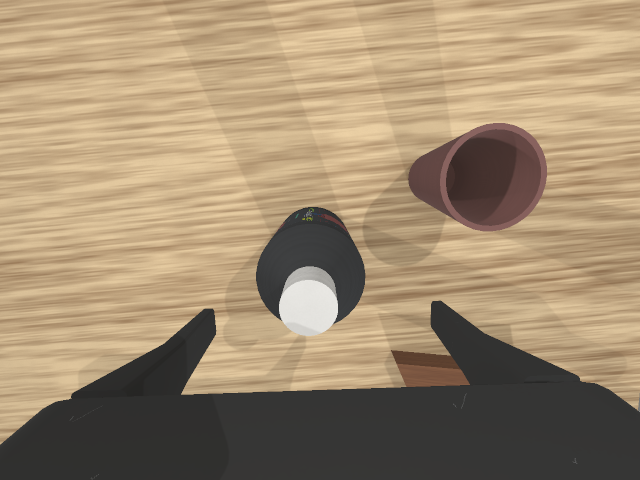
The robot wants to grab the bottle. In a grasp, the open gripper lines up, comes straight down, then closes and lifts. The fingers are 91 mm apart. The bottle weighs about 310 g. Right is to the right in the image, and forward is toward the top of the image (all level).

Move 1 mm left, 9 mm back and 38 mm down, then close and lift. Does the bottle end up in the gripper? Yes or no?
Yes

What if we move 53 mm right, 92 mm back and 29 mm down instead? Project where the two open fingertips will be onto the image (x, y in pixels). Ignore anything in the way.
(335, 453) and (497, 447)

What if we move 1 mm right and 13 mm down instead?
(226, 308) and (423, 301)
